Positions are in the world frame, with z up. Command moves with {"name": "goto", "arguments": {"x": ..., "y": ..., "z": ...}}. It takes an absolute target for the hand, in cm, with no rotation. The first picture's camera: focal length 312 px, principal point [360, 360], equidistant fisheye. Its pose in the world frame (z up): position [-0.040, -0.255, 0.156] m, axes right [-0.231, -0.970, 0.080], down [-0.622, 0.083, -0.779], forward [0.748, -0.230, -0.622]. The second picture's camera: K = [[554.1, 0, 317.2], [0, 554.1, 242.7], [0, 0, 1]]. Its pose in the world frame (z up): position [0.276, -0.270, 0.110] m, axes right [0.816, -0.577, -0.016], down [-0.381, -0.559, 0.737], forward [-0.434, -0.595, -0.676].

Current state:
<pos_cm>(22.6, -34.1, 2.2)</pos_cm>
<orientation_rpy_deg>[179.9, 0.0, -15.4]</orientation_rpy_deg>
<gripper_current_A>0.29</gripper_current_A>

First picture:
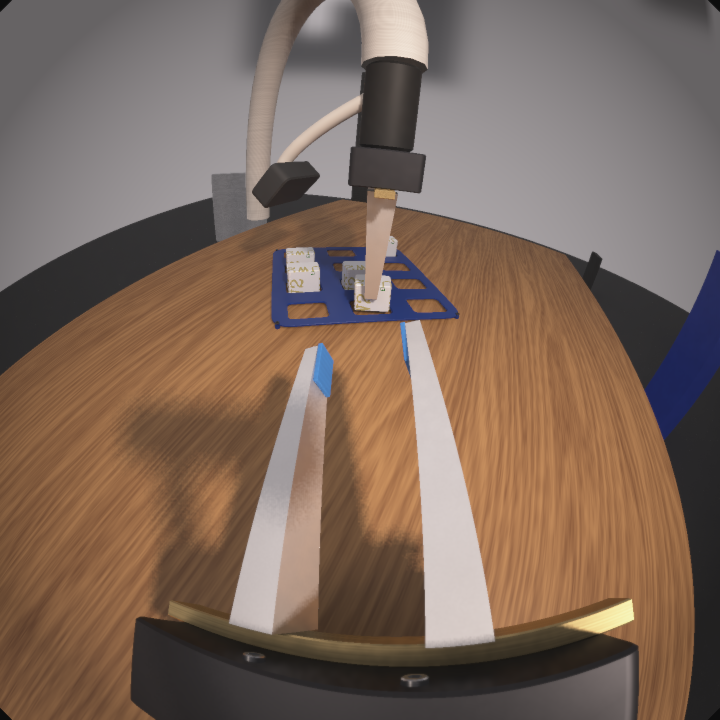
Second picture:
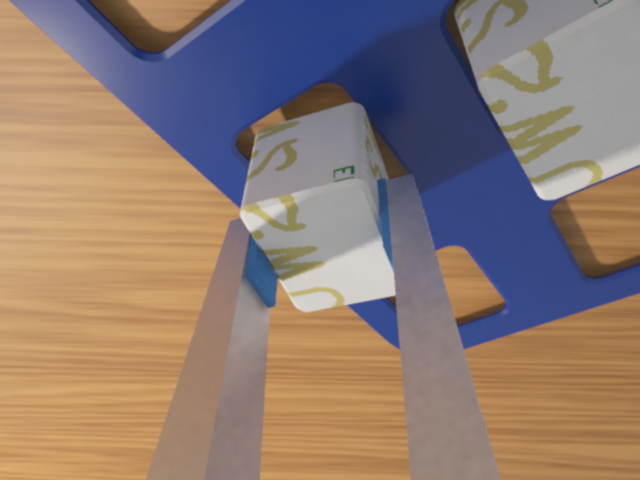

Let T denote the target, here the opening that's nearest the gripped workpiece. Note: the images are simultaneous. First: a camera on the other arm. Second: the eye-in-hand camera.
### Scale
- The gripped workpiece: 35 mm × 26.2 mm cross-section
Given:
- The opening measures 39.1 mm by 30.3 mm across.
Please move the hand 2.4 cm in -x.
{"name": "goto", "arguments": {"x": 20.2, "y": -34.1, "z": 2.2}}
